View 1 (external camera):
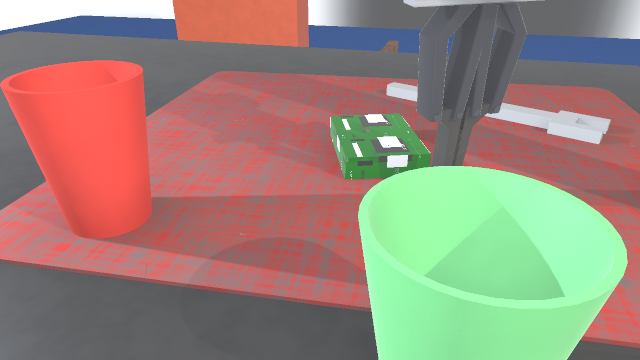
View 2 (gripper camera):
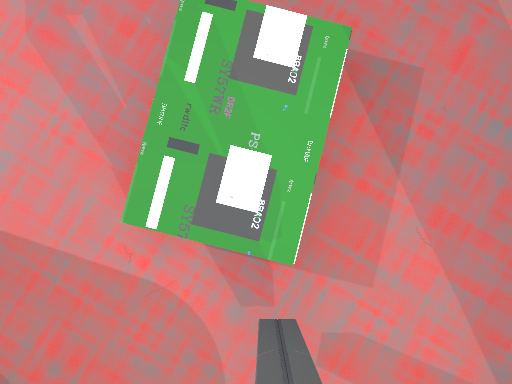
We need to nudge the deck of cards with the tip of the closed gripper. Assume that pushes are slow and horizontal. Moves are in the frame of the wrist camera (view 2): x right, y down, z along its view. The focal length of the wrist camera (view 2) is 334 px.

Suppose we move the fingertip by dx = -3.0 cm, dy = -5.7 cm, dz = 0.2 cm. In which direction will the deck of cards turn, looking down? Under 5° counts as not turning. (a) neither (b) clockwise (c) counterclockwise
b

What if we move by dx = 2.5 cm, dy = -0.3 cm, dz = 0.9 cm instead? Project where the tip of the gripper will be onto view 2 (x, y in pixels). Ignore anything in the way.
(339, 318)

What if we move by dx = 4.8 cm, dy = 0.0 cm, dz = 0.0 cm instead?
(409, 337)
